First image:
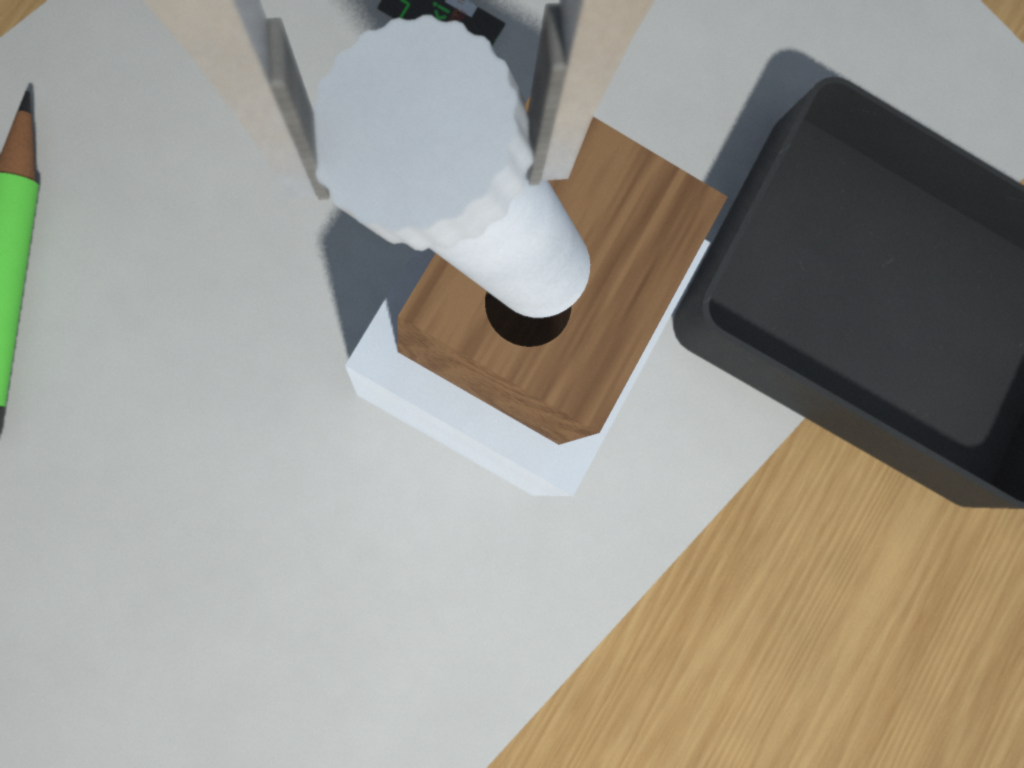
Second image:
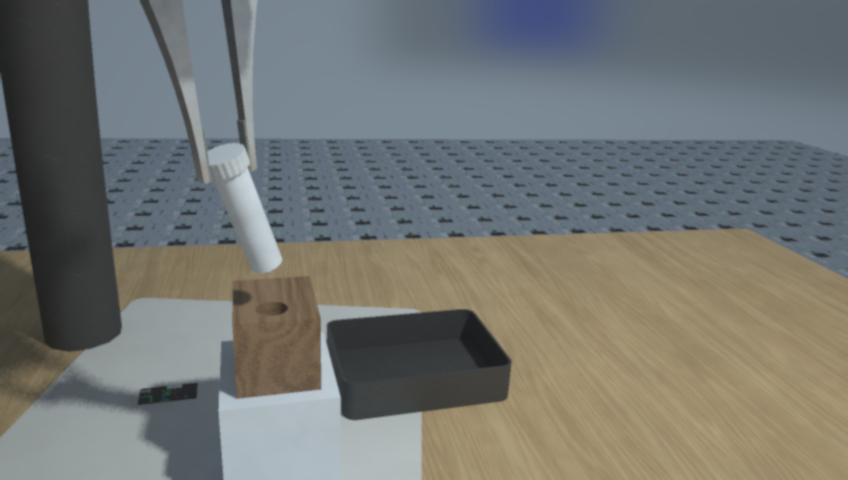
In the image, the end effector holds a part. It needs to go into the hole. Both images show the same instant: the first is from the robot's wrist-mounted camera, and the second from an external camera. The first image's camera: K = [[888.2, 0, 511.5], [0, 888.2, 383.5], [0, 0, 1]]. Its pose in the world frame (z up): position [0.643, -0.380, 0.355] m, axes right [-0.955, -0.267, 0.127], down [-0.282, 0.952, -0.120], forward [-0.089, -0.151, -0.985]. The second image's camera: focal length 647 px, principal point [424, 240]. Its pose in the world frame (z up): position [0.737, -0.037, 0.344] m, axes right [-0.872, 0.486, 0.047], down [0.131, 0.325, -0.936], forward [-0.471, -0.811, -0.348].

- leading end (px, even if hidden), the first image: [541, 268]
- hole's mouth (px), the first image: [528, 303]
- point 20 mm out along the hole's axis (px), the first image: [541, 285]
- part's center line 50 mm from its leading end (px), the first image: [481, 202]
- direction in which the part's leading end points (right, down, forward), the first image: [0.22, 0.08, 0.97]
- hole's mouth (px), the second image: [271, 308]
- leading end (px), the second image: [266, 264]
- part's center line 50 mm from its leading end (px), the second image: [241, 201]
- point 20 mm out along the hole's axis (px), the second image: [270, 282]
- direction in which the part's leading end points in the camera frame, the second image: [0.17, 0.80, 0.58]
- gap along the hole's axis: 33.6 mm
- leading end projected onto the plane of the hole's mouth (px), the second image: [268, 309]
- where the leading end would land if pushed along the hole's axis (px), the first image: [519, 302]

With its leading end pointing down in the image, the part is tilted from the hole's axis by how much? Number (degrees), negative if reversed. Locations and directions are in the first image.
-2

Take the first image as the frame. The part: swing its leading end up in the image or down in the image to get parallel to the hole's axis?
down

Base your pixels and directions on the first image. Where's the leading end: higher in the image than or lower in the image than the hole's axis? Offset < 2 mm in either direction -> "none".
none

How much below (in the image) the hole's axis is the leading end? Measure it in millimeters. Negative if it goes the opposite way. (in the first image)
-0.3

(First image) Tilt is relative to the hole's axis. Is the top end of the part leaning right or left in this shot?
Left.

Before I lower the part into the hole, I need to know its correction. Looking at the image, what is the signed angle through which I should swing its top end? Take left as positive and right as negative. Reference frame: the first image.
-20°

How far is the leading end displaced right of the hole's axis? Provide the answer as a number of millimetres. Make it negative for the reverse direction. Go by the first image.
-2.2

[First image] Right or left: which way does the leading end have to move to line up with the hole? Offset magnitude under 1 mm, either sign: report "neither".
right

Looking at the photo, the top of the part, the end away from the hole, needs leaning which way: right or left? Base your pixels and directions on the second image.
right

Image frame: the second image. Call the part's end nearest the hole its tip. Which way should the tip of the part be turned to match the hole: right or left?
Left
